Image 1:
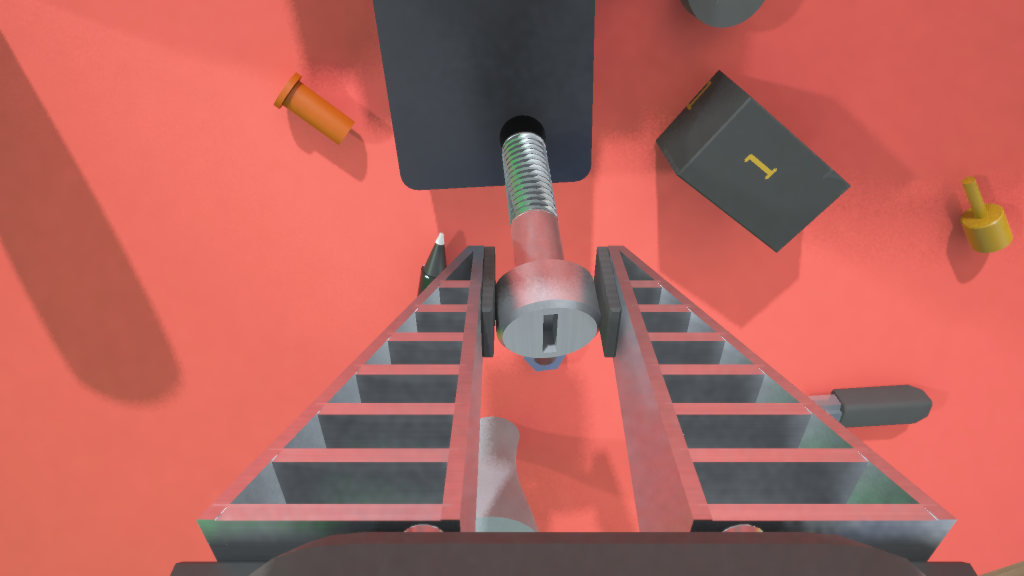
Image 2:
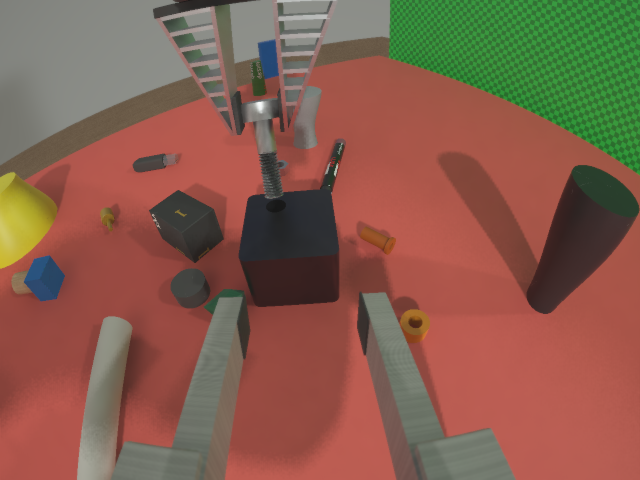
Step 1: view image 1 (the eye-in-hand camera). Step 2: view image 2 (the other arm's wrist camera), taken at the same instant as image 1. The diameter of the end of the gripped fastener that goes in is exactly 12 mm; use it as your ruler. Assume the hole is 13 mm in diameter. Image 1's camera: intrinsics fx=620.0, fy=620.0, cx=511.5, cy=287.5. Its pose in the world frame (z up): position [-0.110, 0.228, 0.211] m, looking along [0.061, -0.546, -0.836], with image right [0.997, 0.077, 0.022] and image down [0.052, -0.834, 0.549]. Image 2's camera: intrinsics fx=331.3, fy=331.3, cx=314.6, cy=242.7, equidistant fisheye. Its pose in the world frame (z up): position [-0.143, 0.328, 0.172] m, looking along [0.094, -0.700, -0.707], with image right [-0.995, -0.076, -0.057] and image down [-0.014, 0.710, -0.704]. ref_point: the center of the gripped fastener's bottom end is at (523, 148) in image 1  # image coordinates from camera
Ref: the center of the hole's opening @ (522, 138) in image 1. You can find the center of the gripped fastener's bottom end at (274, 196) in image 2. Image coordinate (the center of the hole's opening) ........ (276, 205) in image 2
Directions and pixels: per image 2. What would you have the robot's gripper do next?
Swing the gripped fastener's rear end 21.4° to the near side, pivoting on its tip. Then push it straight in.
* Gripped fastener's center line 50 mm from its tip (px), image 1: (545, 300)
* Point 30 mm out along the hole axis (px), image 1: (527, 181)
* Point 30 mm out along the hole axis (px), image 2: (269, 165)
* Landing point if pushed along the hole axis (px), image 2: (276, 205)
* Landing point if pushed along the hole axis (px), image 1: (522, 138)
